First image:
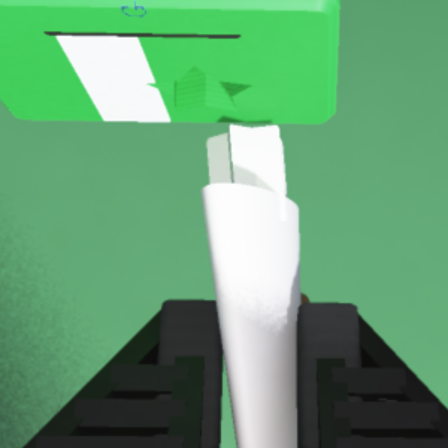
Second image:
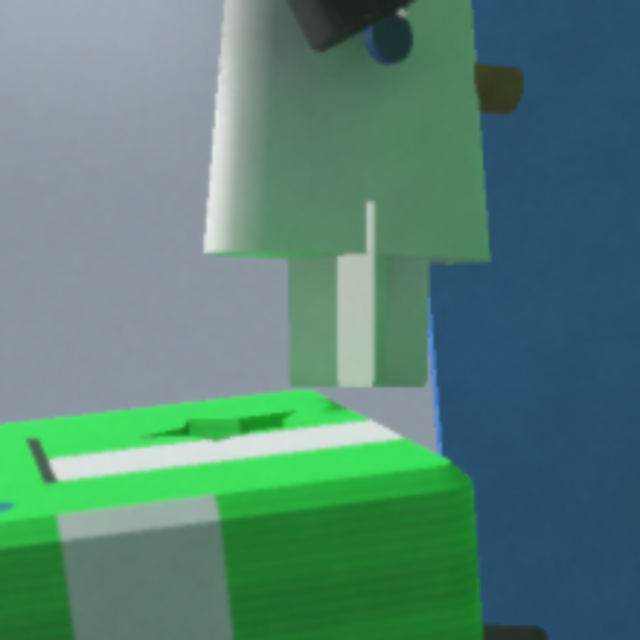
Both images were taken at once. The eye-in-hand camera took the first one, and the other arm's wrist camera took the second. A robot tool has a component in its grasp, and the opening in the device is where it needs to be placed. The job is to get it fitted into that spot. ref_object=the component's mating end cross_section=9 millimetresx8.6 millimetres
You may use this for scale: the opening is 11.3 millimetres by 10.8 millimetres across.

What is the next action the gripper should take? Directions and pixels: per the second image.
Tilt the component's rear end 5 degrees left and 6 degrees towards the camera, pivoting on its tip. Roll it 20 degrees clockwise, as seen from its rear end. Move the component 7.8 mm left and 5.7 mm towards the camera. Then guide it straight in.
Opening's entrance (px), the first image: (201, 92)
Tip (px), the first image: (247, 134)
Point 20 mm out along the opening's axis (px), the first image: (196, 275)
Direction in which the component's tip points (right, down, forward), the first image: [-0.08, -1.00, 0.04]
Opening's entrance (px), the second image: (230, 426)
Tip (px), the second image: (353, 386)
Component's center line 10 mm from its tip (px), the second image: (353, 223)
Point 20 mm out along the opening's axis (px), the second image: (194, 77)
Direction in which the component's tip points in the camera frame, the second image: [0.00, 0.98, 0.19]
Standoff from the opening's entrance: 1.0 mm
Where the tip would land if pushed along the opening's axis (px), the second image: (354, 402)
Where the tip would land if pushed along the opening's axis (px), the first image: (247, 126)
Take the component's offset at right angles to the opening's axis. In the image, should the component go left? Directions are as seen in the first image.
Yes
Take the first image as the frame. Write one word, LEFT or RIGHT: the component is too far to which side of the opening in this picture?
RIGHT
